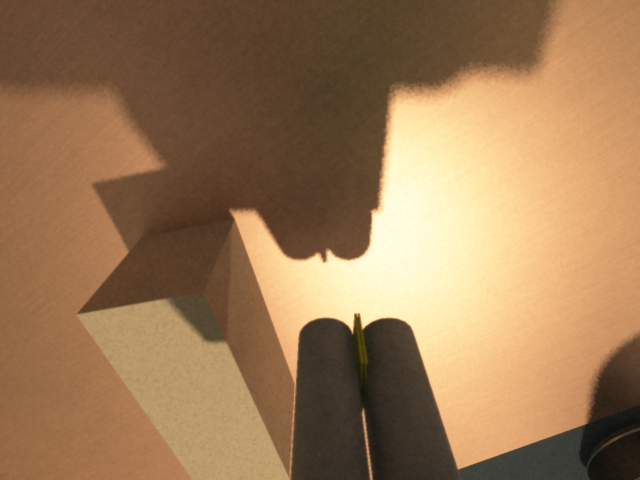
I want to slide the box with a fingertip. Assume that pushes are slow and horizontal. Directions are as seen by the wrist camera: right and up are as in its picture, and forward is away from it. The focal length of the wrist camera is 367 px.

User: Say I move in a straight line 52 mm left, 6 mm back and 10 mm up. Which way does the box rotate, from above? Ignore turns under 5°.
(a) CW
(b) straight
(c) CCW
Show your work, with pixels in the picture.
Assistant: The push goes from (354, 344) to (137, 310).
In the picture, it goes mostly left.
The center of mass is at (216, 359). Projected to the push's height, it's at (205, 397).
The push's line passes above the center of mass.
Pushing left, above the center of mass, turns it counterclockwise.
Answer: c

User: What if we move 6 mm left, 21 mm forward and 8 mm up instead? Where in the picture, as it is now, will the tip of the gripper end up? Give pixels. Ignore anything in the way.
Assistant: (328, 299)

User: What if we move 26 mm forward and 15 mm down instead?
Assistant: (347, 367)

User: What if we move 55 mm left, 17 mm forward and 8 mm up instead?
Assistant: (164, 301)

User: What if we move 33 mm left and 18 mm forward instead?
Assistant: (239, 327)
